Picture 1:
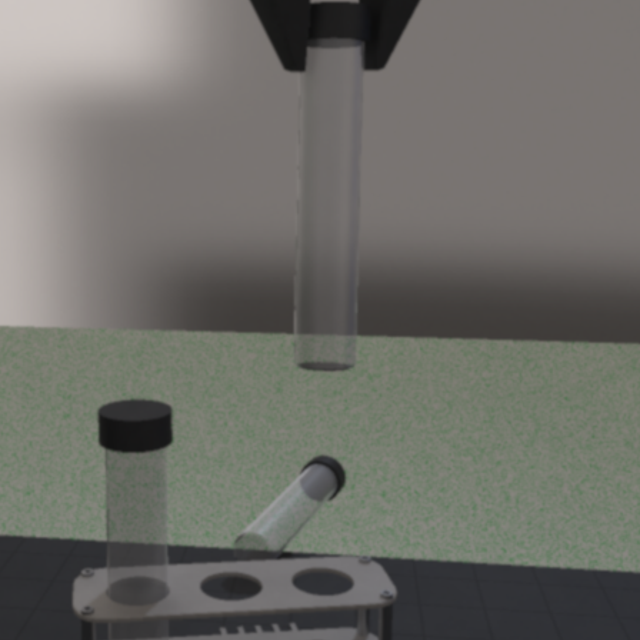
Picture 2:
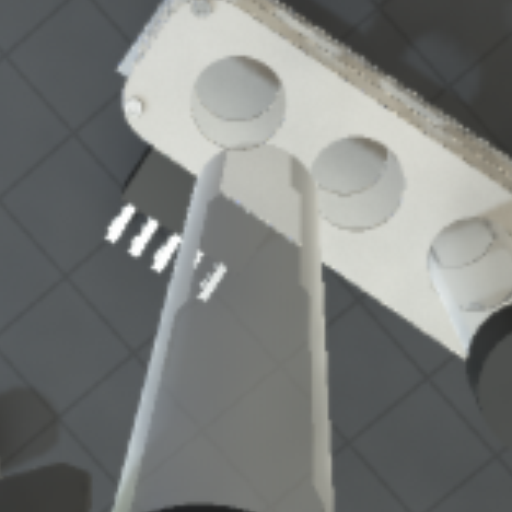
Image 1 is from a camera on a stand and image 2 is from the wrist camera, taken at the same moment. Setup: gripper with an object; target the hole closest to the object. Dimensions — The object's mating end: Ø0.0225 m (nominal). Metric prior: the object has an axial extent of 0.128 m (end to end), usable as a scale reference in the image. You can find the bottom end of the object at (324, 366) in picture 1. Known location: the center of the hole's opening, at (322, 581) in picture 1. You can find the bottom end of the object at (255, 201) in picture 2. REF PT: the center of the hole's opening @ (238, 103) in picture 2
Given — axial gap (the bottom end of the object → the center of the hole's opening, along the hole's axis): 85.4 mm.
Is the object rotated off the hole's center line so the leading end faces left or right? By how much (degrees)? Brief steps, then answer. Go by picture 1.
Leading end at (324, 366)
50 mm back along its center line: (327, 229)
If it were straight, that would be at (327, 230)
The difference has a component of 0.4 px right
At about 2.81 px/mm, that's 0.4 / 2.81 = 0.1 mm
Its back end leans asin(0.1 / 50) = 0° that way
Answer: 0°

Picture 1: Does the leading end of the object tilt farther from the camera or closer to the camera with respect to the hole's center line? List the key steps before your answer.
If it were straight, the object would be seen about 76° from end-on
It's seen about 80° from end-on
Its back end leans 80 - 76 = 4° farther from the camera, so its leading end points closer to the camera
Answer: closer

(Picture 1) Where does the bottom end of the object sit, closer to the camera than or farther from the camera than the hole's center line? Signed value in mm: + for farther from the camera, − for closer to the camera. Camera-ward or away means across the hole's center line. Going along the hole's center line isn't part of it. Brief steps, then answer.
Picture 1: leading end at (324, 366), hole at (322, 581)
Picture 2: leading end at (255, 201), hole at (238, 103)
Let g be the gap along the axis, d the offset away from picture 1's camera, and s the offset to the right in picture 1
s ≈ -1.1 mm
In picture 1 it looks 76.1 mm out along the axis: 0.9 g + 0.43 d = 76.1
In picture 2 it looks 2.2 mm across the axis (right is positive): -0.77 d - 0.64 s = 2.2
Solving: g = 85.5 mm, d = -1.9 mm
Answer: -1.9
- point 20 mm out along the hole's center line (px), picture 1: (323, 532)
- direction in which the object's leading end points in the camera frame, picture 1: [-0.01, 0.99, 0.11]
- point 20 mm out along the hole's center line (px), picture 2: (239, 121)
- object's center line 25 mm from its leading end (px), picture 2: (250, 254)
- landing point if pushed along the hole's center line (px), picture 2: (247, 101)
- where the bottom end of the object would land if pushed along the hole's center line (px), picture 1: (319, 583)
